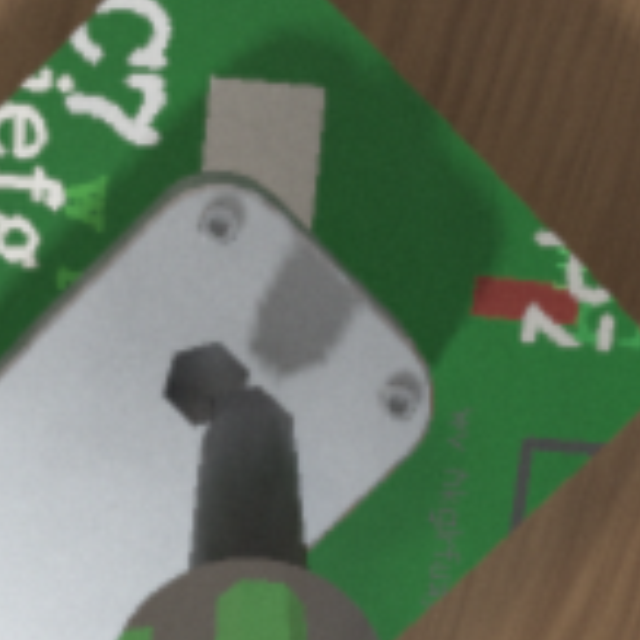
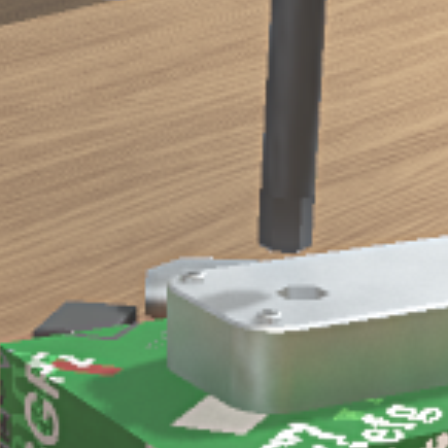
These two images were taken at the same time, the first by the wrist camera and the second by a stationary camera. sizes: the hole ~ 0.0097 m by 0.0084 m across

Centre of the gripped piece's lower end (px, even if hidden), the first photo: (248, 427)
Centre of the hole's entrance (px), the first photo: (206, 384)
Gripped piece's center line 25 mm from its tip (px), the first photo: (248, 498)
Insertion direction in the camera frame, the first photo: [-0.06, -0.31, 0.95]
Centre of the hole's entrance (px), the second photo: (302, 293)
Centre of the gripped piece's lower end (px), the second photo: (284, 247)
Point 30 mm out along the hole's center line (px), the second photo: (306, 125)
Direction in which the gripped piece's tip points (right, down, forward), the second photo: [-0.09, 0.98, 0.19]
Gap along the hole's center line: 7.1 mm
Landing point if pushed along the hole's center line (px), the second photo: (283, 286)
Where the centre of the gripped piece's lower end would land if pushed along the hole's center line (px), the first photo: (246, 410)
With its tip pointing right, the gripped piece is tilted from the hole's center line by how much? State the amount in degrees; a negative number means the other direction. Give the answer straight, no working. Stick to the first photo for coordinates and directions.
2
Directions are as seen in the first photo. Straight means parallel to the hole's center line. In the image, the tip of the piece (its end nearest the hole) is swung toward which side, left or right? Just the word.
right
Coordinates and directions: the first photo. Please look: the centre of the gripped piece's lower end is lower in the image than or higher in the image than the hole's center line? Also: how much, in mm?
3.0 mm lower
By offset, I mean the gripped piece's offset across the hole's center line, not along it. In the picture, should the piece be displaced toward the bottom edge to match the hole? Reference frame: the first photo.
No
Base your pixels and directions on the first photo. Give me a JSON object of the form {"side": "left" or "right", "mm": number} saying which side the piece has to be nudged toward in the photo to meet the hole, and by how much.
{"side": "left", "mm": 4.2}
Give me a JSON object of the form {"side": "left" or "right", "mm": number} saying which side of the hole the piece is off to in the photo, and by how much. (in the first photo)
{"side": "right", "mm": 4.2}
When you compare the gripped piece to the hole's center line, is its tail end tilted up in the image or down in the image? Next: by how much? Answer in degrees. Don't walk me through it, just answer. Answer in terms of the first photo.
0 degrees
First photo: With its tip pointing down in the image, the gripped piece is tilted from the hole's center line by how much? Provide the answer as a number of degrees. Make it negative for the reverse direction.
0
